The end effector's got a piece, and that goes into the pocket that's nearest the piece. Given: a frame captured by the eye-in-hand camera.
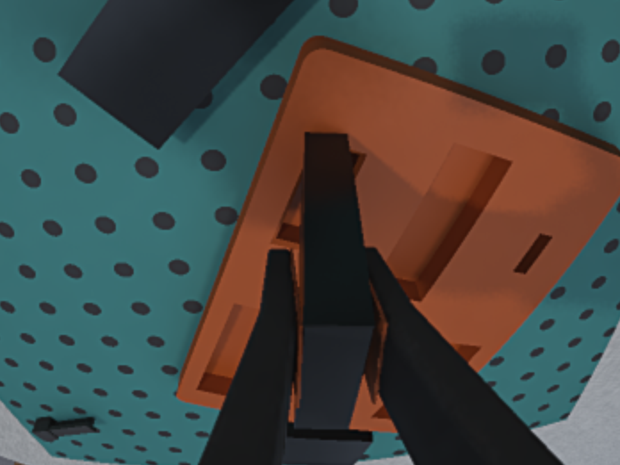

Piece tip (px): [322, 186]
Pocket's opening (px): [316, 201]
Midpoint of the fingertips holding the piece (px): [321, 284]
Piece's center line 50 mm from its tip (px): [326, 294]
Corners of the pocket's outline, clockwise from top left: [317, 144], [360, 157], [314, 250], [275, 241]
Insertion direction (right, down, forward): [0.03, -0.46, 0.89]
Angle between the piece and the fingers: 17°
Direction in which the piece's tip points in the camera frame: [0.07, -0.45, 0.89]
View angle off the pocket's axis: 37°
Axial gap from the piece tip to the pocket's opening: 0.7 mm
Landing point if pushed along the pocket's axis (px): [321, 185]
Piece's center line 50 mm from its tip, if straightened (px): [335, 296]
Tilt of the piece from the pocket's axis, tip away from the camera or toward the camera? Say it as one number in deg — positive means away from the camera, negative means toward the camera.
1
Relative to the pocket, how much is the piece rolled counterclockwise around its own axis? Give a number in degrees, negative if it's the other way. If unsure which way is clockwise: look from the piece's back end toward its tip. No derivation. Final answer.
18
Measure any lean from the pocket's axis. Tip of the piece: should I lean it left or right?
Left.
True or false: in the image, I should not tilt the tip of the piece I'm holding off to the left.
False
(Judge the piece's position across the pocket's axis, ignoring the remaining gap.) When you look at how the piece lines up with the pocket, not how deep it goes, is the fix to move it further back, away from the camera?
Yes
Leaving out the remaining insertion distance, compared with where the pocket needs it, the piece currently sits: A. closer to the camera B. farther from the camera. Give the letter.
A
